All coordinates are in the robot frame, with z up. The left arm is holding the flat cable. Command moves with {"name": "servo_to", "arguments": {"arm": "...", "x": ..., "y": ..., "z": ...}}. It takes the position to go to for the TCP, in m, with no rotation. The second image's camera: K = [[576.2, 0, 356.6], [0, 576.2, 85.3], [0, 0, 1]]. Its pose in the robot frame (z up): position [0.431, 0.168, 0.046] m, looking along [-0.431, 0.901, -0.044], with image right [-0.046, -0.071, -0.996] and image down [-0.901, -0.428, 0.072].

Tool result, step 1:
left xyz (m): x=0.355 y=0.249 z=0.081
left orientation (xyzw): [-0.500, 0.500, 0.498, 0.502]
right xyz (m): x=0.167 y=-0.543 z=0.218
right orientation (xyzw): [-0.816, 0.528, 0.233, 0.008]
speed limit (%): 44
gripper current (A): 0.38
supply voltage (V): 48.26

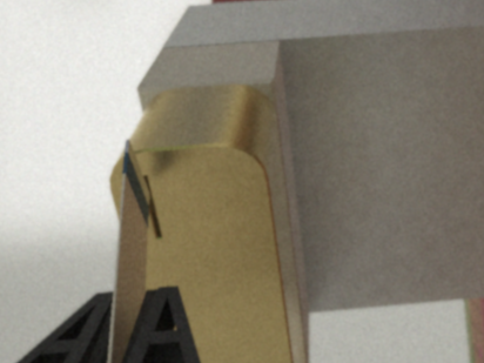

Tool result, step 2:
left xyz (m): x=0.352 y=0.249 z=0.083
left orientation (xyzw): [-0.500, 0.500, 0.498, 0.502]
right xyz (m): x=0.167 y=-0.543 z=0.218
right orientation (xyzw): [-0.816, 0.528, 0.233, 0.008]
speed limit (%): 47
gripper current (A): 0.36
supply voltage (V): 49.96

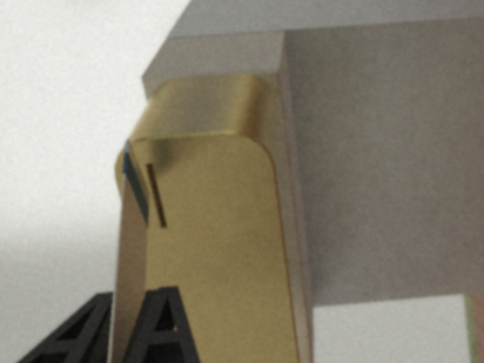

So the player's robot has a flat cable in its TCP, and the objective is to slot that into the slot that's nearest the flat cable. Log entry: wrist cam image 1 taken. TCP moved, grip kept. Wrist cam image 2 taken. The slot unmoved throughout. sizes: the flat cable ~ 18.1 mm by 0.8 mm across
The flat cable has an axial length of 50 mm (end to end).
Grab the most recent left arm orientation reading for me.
[-0.500, 0.500, 0.498, 0.502]
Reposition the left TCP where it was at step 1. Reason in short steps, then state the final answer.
Now at x=0.352 y=0.249 z=0.083
Move by x=0.003 y=0.000 z=-0.002
x: 0.352 + 0.003 = 0.355
y: 0.249 + 0.000 = 0.249
z: 0.083 - 0.002 = 0.081
Answer: {"name": "servo_to", "arguments": {"arm": "left", "x": 0.355, "y": 0.249, "z": 0.081}}
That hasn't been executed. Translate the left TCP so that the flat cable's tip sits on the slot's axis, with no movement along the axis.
{"name": "servo_to", "arguments": {"arm": "left", "x": 0.340, "y": 0.249, "z": 0.082}}
